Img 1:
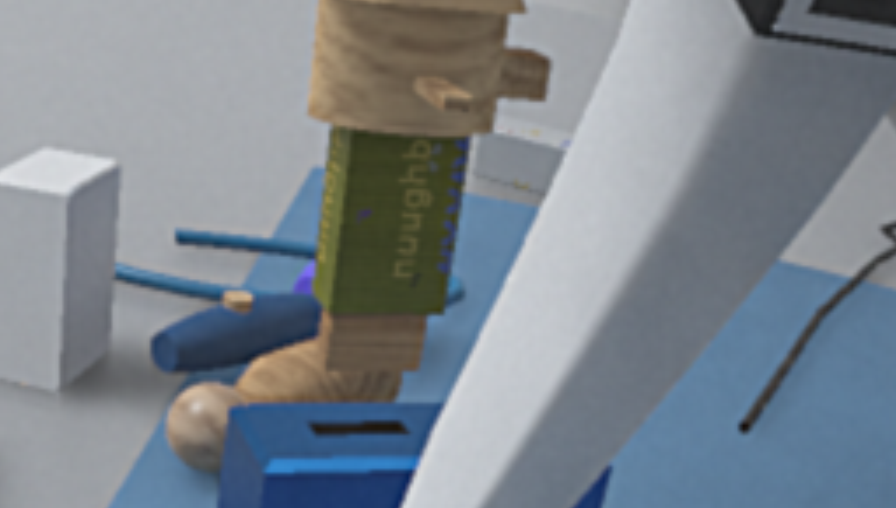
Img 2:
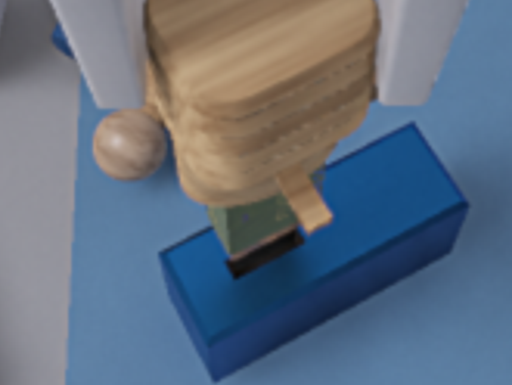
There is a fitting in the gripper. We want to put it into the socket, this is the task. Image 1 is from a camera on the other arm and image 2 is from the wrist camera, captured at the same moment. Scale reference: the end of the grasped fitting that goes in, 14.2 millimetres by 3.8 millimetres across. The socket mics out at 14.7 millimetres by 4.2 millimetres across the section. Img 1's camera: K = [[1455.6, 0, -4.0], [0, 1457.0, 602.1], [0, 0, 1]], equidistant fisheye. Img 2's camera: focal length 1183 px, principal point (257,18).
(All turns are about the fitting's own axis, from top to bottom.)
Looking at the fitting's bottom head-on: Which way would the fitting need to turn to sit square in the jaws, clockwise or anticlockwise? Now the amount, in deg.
28 deg anticlockwise

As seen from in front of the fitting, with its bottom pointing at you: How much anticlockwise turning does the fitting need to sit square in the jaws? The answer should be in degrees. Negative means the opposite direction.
28

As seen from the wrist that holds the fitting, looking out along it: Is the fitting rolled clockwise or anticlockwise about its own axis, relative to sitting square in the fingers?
anticlockwise

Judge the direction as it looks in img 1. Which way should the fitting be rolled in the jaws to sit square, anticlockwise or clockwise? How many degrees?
28 deg clockwise

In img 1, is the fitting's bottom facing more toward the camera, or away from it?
away
